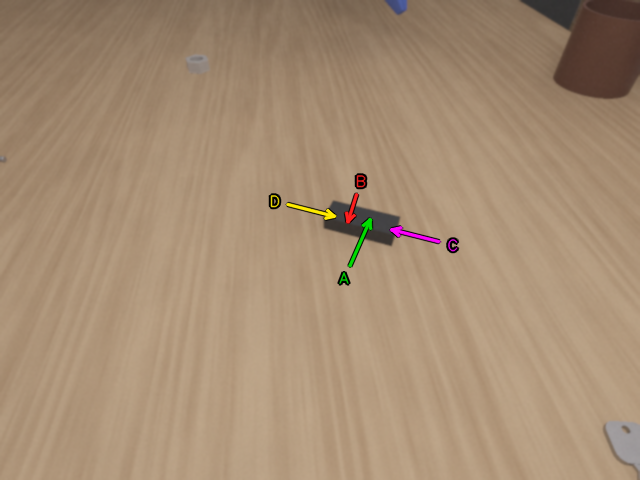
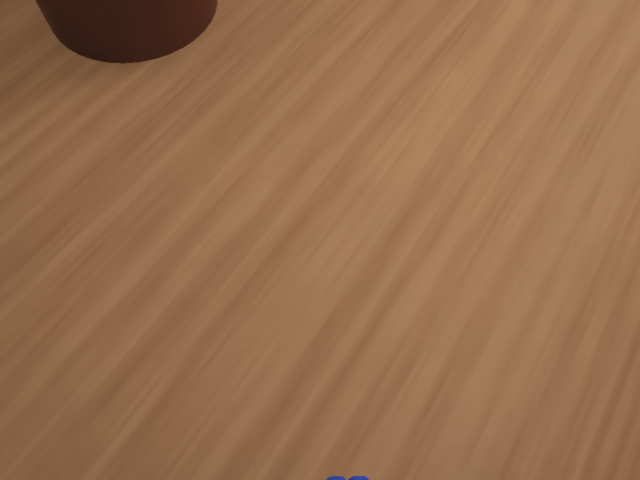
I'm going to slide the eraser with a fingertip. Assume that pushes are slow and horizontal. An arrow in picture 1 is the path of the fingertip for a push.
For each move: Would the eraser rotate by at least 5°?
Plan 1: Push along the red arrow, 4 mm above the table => Yes
